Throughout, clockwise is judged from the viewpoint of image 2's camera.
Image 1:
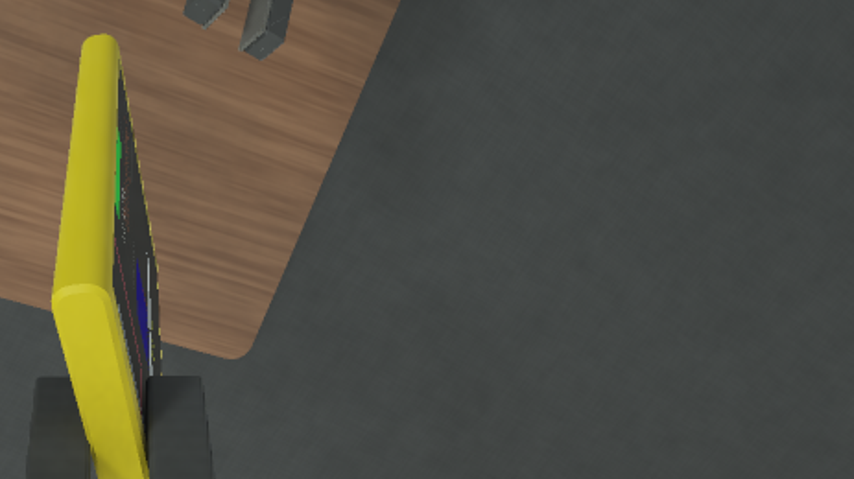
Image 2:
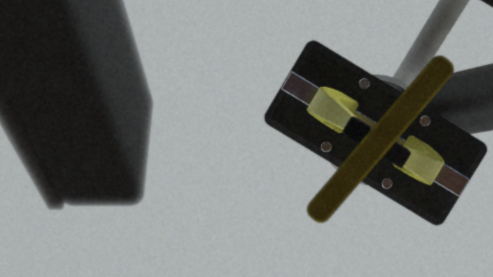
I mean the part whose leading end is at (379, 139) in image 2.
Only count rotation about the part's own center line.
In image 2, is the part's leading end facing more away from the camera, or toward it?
toward
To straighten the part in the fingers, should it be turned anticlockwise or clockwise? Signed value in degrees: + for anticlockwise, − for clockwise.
9
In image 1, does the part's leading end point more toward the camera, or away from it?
away
